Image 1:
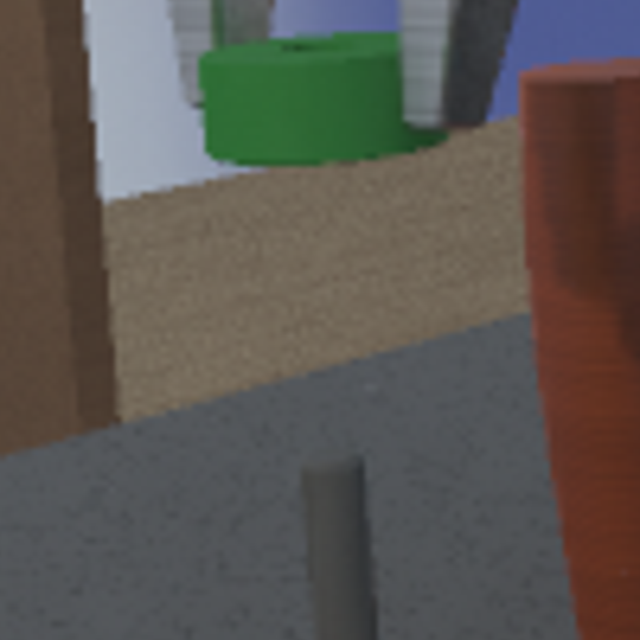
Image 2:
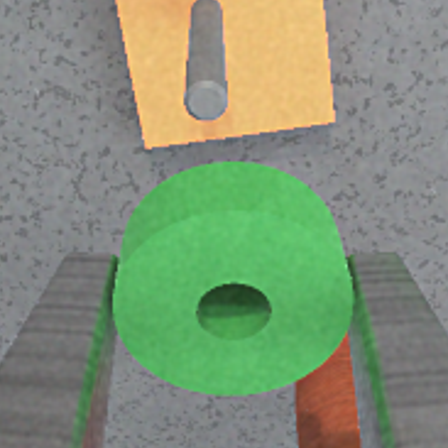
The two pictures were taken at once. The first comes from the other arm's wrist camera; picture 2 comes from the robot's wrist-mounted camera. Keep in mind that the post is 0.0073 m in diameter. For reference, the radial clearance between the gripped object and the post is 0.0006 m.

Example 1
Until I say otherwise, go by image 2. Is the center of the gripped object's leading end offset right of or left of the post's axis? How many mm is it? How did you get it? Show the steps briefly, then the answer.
Leading end at (230, 256), post at (205, 103)
Gap along the axis ≈ 33.2 mm
Pushed straight on, it lands at (225, 139)
Its miss has a component of 18.4 px right
Scale that way ≈ 6.14 px/mm
Offset = 18.4 / 6.14 = 3.0 mm
Answer: right, 3.0 mm

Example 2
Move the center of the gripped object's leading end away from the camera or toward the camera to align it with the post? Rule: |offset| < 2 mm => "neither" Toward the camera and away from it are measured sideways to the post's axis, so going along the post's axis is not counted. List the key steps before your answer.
Image 2: leading end at (230, 256), post at (205, 103)
Image 1: leading end at (327, 145), post at (331, 454)
Let g be the gap along the axis, d the offset away from image 2's camera, and s the offset to the right in image 2
s ≈ 3.0 mm
In image 2 it looks 19.2 mm out along the axis: 0.4 g + 0.92 d - 0.03 s = 19.2
In image 1 it looks 33.8 mm out along the axis: 0.96 g + 0.19 d + 0.18 s = 33.8
Solving: g = 33.4 mm, d = 6.5 mm
Answer: toward
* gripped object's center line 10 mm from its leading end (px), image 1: (320, 57)
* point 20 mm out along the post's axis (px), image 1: (316, 275)
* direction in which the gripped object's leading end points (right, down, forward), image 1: [0.08, 0.99, 0.06]
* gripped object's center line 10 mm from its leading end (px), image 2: (233, 306)
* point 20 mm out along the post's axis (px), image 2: (205, 161)
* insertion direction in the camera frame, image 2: [-0.03, -0.37, 0.93]
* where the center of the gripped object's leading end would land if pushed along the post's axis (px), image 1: (351, 437)
